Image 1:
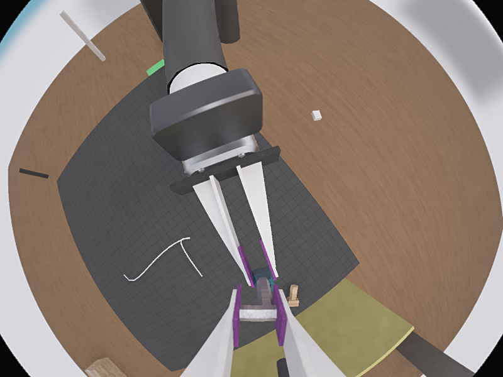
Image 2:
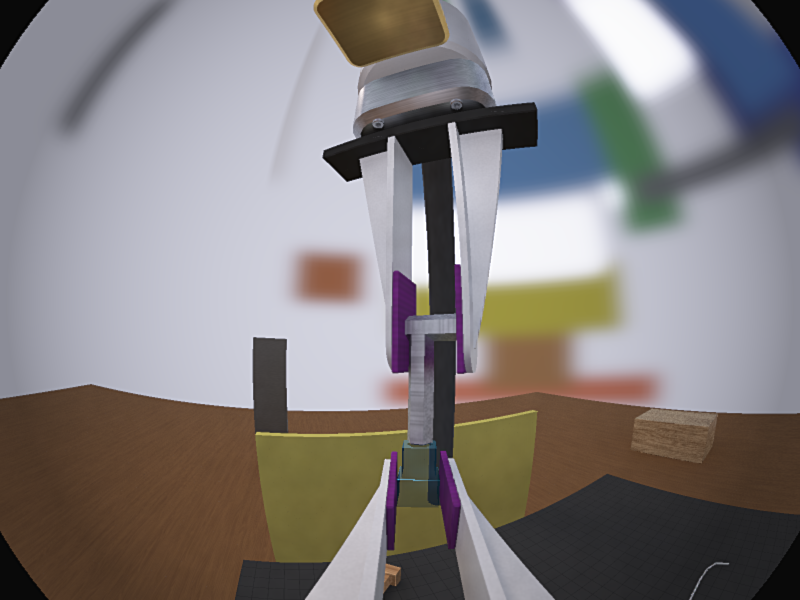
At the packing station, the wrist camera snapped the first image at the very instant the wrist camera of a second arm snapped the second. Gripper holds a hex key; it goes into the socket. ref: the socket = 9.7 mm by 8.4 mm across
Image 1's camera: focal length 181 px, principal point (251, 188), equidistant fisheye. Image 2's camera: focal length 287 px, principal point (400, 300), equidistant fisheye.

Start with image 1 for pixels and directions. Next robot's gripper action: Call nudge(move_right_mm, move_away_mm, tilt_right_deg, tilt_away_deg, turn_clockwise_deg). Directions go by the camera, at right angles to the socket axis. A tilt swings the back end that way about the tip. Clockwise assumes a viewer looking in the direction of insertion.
nudge(1.0, 6.2, 0, 1, -18)
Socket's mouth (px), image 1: (264, 287)
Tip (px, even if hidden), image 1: (262, 281)
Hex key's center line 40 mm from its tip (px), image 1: (266, 312)
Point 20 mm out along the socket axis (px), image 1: (267, 300)
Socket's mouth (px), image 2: (419, 444)
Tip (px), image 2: (419, 442)
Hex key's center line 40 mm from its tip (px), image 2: (421, 330)
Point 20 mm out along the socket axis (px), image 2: (420, 392)
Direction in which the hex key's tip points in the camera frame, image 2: [-0.01, 0.98, -0.20]
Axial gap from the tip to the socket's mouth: 0.3 cm
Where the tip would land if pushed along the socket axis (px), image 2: (419, 449)
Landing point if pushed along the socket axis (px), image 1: (262, 280)
